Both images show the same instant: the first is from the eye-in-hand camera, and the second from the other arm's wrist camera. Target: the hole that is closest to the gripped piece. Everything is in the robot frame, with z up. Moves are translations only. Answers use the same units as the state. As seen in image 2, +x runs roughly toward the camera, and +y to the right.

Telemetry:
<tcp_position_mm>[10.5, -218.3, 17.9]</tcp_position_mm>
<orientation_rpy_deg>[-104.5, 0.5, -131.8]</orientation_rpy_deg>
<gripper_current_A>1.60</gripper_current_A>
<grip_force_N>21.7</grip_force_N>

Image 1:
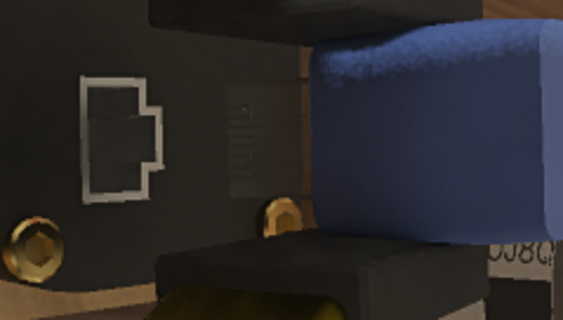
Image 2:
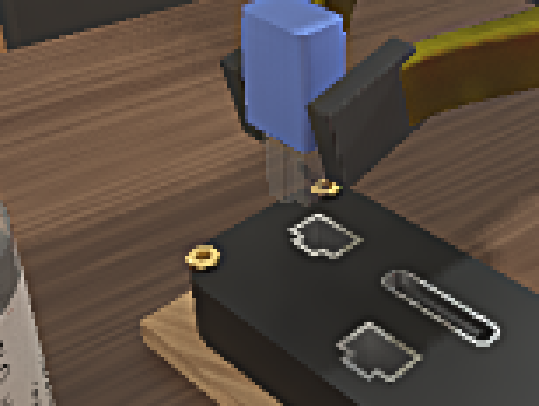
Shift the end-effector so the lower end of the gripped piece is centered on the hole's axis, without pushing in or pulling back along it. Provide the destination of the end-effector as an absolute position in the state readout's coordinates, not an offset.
[5.7, -213.1, 17.9]
